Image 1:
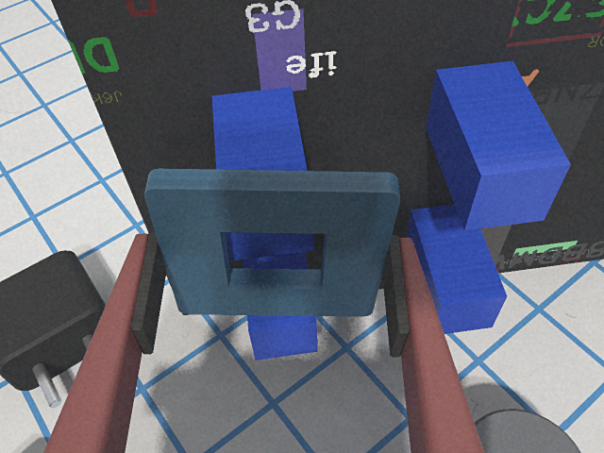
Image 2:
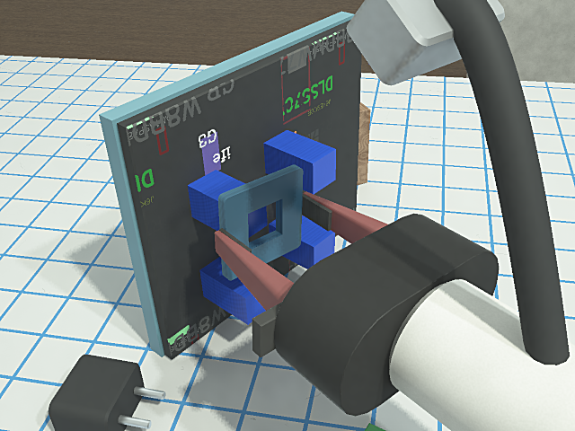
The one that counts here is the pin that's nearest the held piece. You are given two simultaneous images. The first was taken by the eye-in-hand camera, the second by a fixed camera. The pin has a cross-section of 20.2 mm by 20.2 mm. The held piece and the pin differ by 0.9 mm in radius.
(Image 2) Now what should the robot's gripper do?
Tilt the held piece's back end 5° up in the image and 5° farther from the camera, pivoting on its leading end. Roll it 3° counterclockwise, as seen from its back end. Move the held piece 0.7 mm down in the image and 0.7 mm closer to the camera. Then push it straight on.
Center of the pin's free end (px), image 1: [269, 230]
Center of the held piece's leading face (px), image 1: [275, 242]
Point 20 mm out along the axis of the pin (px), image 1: [278, 307]
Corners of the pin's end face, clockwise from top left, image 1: [218, 208], [312, 197], [314, 250], [231, 261]
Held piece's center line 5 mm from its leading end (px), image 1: [274, 261]
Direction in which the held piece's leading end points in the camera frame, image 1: [0.00, -0.80, 0.60]
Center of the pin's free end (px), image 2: [252, 218]
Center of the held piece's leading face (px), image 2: [259, 220]
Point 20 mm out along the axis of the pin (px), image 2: [282, 233]
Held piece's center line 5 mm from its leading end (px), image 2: [265, 224]
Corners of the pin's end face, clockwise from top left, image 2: [237, 210], [265, 193], [267, 225], [240, 243]
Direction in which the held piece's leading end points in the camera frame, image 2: [-0.65, -0.42, 0.63]
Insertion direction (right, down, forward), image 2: [-0.75, -0.37, 0.56]
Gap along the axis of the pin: 3.4 mm
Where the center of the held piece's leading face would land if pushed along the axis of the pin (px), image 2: [254, 217]
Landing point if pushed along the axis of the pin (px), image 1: [273, 230]
